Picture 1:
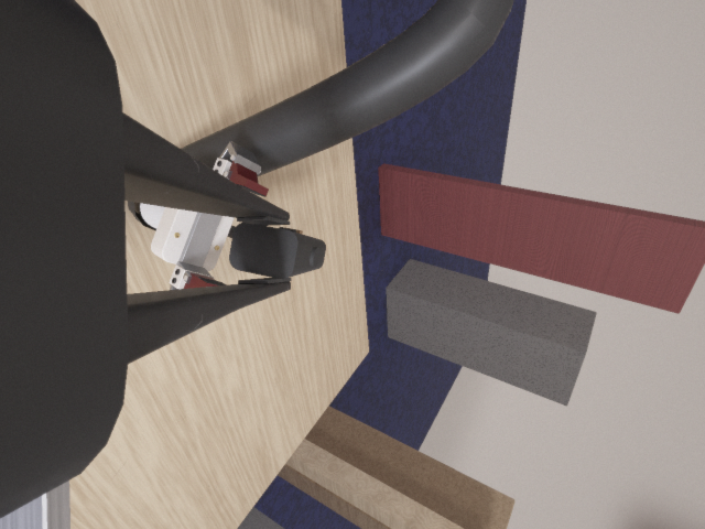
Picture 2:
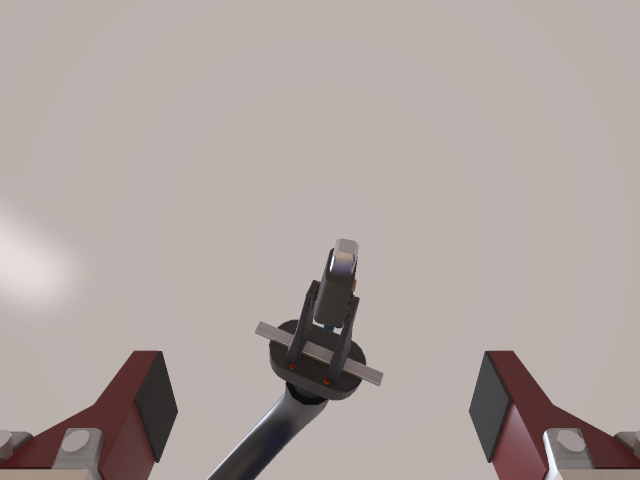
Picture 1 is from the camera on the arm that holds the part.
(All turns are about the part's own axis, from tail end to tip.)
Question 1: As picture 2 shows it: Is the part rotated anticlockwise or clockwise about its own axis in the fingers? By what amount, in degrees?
Anticlockwise, 12 deg
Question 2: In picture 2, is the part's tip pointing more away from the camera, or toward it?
Toward
